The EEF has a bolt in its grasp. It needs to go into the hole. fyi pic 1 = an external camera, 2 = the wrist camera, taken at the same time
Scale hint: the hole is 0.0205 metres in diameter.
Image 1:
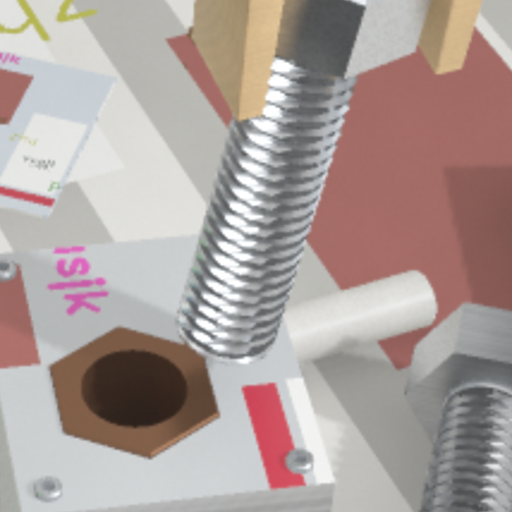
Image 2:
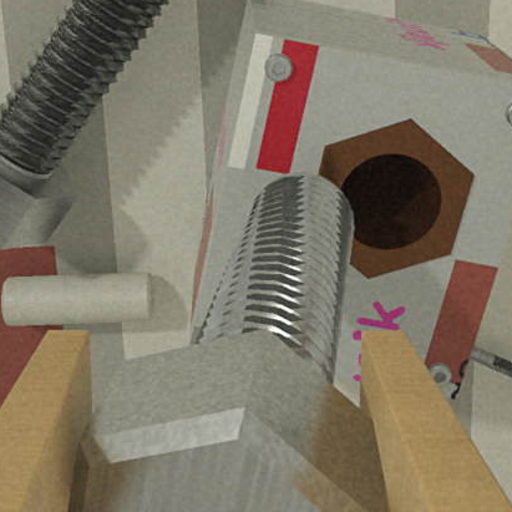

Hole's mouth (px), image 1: [134, 388]
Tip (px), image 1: [224, 332]
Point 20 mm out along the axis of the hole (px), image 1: [138, 313]
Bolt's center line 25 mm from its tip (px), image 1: [253, 232]
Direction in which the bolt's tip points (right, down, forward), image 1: [-0.21, 0.78, 0.59]
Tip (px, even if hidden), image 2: [302, 218]
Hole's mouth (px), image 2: [389, 202]
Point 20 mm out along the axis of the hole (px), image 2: [407, 243]
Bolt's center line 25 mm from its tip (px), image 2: [287, 275]
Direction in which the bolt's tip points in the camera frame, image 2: [0.20, -0.32, 0.93]
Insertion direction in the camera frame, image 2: [0.02, -0.31, 0.95]
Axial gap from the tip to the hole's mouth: 9.4 mm
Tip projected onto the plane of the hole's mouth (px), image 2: [298, 200]
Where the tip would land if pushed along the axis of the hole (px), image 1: [221, 366]

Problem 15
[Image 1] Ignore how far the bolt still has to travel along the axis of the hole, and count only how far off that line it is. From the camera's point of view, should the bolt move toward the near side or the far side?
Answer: Toward the near side.

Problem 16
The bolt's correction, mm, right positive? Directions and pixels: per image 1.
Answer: -16.5 mm

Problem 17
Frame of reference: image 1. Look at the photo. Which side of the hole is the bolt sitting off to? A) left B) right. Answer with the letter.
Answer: B

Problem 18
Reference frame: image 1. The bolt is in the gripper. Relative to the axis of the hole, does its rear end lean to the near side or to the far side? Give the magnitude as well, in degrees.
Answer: 5° to the far side

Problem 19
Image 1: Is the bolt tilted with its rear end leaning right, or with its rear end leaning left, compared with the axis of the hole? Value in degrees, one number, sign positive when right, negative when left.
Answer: 9

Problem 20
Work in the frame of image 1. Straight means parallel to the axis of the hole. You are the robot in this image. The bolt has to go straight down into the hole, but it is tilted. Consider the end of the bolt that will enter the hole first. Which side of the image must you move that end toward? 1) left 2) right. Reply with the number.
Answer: 2
